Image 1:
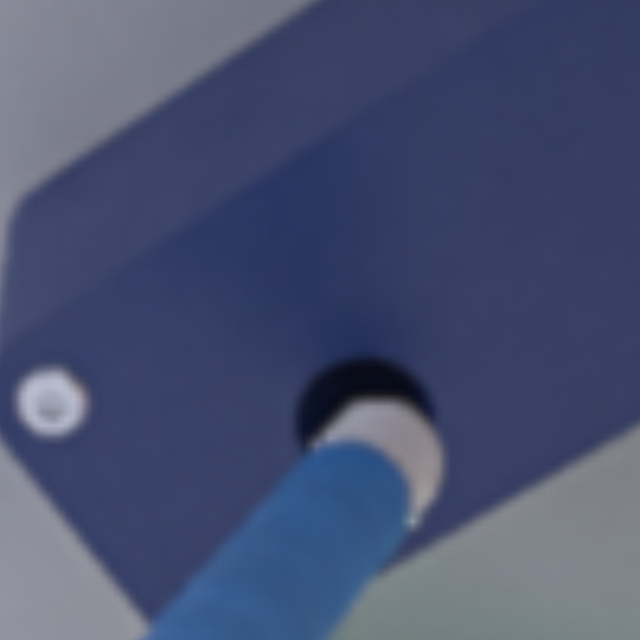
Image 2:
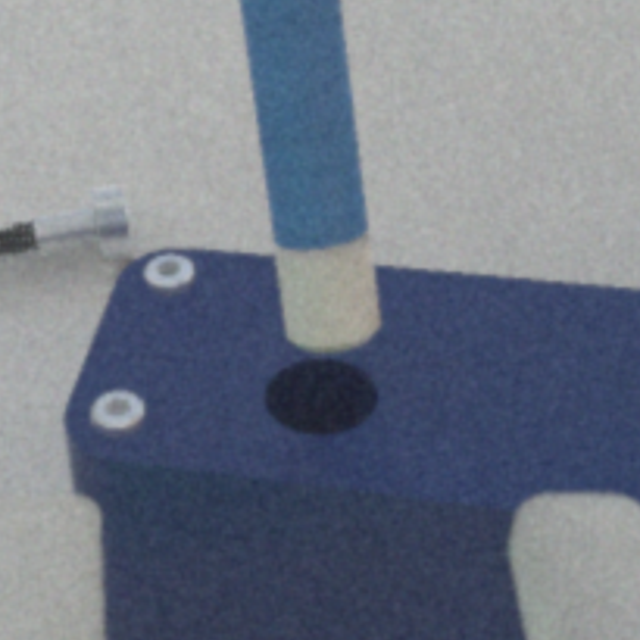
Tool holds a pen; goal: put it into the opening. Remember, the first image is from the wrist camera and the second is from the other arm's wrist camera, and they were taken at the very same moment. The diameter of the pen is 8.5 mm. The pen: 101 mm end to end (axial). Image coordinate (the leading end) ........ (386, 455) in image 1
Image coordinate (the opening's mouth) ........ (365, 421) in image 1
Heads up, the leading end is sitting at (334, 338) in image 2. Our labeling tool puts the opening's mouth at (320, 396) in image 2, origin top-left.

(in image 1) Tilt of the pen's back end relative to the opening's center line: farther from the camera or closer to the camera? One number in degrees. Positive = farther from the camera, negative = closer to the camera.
-13
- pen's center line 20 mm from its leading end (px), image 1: (314, 545)
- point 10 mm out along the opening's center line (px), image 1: (375, 484)
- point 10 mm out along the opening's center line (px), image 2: (320, 314)
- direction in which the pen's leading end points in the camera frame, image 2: [0.18, 0.90, 0.39]
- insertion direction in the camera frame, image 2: [0.11, 0.72, 0.69]
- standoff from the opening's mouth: 7.2 mm
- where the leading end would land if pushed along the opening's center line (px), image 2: (334, 396)
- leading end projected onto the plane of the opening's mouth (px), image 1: (378, 411)
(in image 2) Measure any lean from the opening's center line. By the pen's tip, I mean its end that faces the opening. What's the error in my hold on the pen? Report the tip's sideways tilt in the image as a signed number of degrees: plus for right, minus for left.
7°
